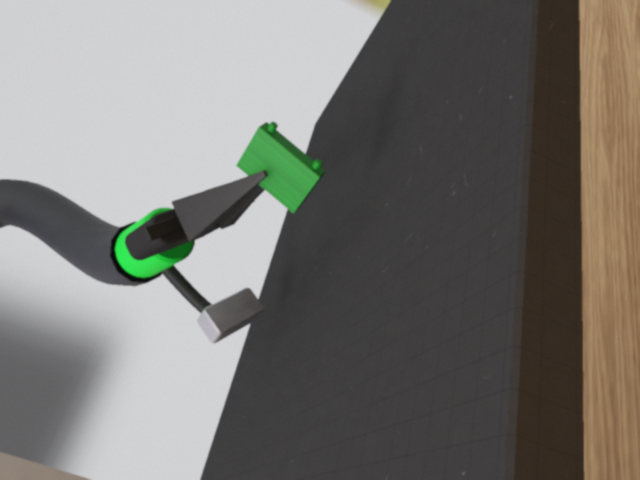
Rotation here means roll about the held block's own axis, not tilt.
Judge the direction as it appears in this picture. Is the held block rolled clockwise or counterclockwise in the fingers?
Counterclockwise
